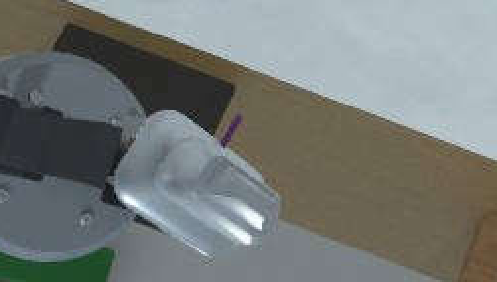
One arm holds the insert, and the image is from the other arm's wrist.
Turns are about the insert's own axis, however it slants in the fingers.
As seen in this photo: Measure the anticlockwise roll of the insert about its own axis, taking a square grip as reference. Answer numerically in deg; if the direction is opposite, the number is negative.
-14.5
